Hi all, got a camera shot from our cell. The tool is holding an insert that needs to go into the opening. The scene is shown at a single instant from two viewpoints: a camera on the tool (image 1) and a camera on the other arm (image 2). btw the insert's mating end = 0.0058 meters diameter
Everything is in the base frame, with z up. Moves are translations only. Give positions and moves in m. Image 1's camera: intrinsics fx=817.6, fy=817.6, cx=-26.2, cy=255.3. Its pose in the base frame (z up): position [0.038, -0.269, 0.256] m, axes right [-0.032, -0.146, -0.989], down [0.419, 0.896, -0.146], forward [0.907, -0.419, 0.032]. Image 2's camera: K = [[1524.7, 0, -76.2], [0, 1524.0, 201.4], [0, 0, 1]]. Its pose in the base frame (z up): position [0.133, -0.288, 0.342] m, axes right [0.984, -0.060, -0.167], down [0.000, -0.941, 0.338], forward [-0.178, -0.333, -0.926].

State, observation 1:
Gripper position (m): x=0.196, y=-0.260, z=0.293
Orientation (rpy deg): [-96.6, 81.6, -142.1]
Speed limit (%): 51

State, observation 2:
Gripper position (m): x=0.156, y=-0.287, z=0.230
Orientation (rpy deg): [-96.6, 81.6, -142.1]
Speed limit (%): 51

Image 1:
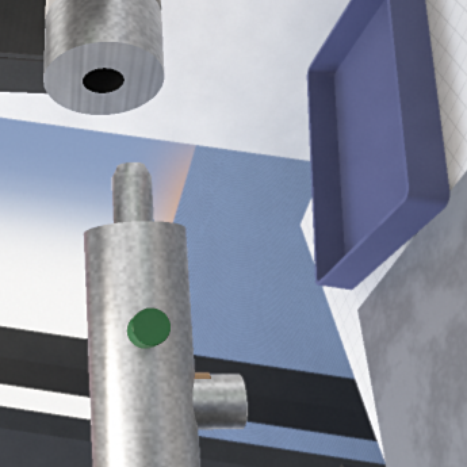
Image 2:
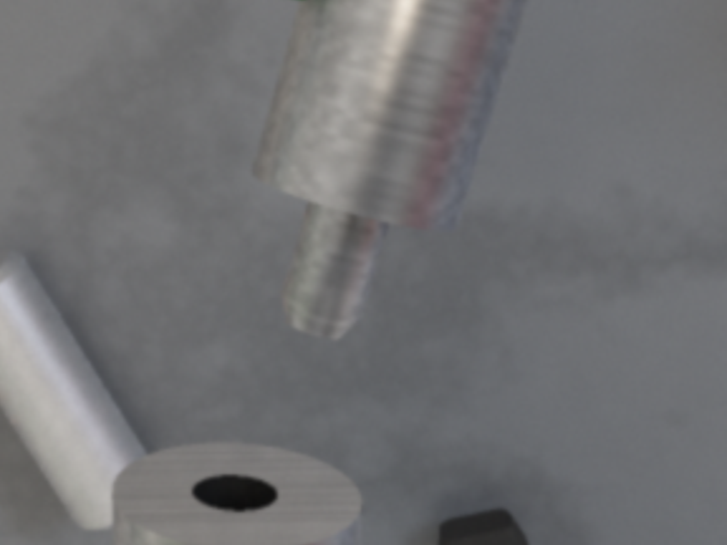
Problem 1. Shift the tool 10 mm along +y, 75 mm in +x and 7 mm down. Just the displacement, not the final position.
x=0.075, y=0.010, z=-0.007

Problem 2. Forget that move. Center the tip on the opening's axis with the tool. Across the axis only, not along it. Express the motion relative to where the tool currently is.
x=-0.006, y=0.000, z=0.005
